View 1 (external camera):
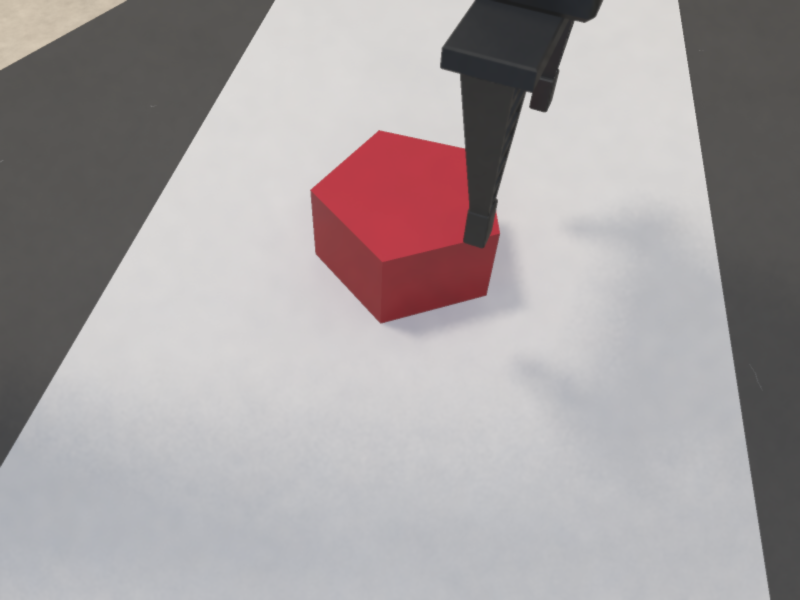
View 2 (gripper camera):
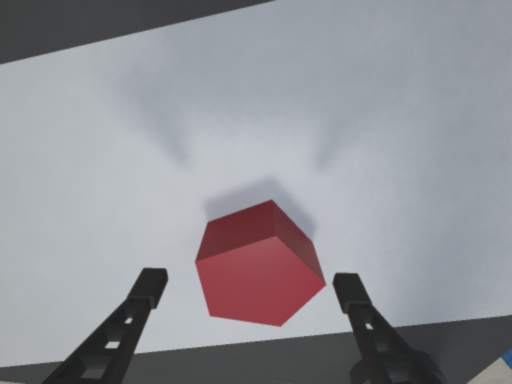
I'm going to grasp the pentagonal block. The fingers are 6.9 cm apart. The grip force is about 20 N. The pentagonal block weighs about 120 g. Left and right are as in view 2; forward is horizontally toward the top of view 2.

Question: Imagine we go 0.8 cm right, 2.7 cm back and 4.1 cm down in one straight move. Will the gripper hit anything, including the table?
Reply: Yes.
